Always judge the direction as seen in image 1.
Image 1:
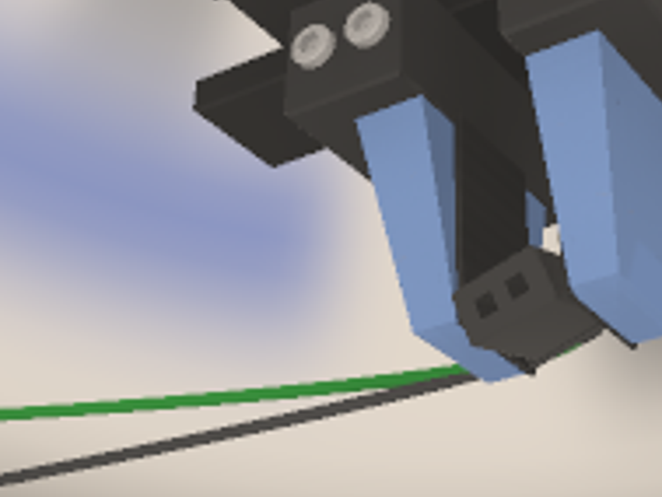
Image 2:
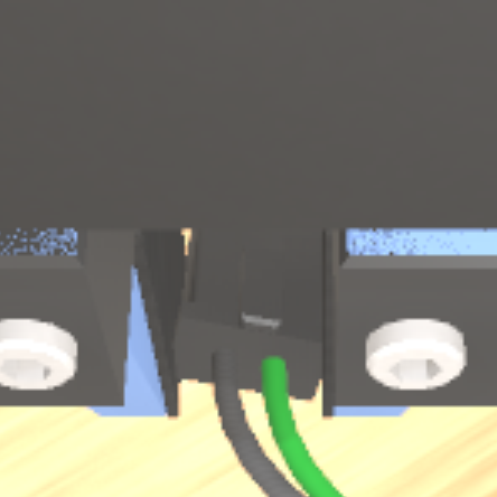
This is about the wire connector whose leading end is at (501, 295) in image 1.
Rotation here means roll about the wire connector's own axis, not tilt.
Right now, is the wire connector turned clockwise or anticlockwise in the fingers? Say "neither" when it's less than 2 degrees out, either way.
anticlockwise
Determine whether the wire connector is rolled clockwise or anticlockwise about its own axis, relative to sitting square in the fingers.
anticlockwise
